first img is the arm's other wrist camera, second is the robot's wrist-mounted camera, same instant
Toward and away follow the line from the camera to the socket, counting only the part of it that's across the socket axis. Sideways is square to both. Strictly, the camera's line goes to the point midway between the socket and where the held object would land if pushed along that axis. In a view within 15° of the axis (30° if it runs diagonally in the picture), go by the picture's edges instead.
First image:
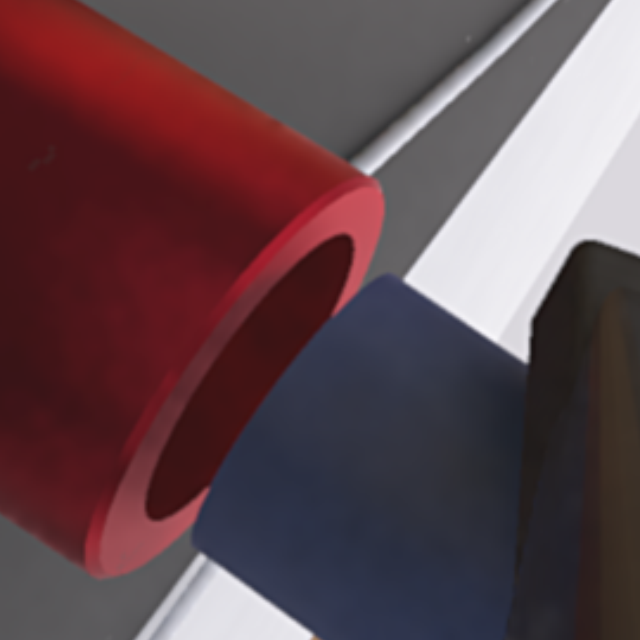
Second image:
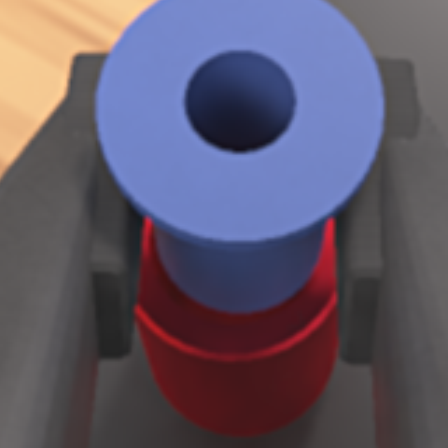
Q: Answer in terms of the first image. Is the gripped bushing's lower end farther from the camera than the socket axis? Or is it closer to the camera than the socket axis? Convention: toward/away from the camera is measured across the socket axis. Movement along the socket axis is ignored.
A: farther
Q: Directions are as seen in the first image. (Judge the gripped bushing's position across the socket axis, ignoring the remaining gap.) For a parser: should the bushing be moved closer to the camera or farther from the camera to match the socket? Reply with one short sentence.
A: It should be moved closer to the camera.
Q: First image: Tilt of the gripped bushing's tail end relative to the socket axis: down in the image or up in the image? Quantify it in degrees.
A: 2 degrees down
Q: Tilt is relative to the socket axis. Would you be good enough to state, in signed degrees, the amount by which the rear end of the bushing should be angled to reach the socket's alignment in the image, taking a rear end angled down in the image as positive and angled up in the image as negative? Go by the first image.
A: -2°
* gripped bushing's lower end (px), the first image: (301, 406)
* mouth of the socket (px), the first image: (259, 372)
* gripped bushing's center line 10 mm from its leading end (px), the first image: (471, 524)
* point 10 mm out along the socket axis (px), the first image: (433, 483)
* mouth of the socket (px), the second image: (233, 239)
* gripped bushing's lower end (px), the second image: (240, 227)
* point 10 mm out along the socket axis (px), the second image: (229, 199)
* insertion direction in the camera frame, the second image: [0.02, 0.55, 0.84]
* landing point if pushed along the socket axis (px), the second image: (241, 236)
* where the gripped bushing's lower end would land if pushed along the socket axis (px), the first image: (259, 378)
